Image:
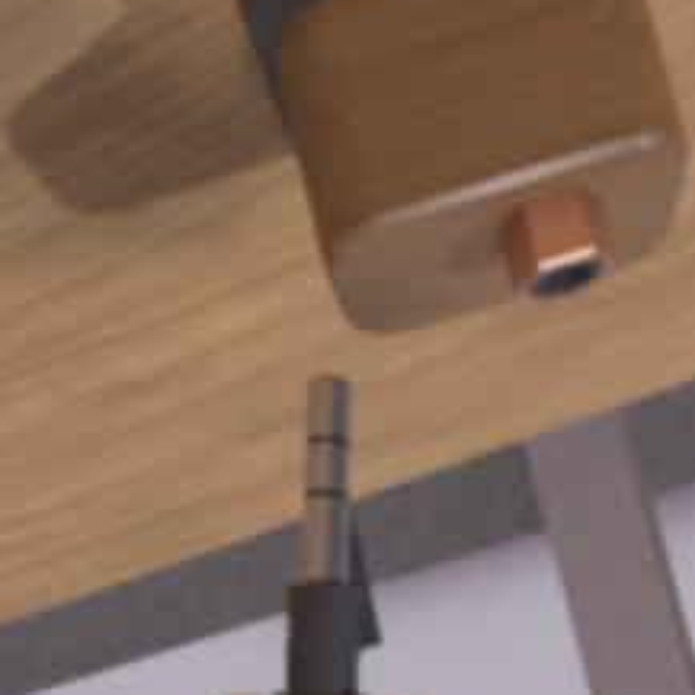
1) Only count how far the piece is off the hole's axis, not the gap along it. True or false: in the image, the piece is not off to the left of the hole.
False
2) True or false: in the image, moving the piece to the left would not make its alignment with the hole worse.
False
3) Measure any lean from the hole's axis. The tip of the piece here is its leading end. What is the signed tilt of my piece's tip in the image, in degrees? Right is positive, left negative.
15°
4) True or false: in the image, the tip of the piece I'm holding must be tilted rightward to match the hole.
False
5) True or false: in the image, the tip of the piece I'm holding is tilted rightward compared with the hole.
True
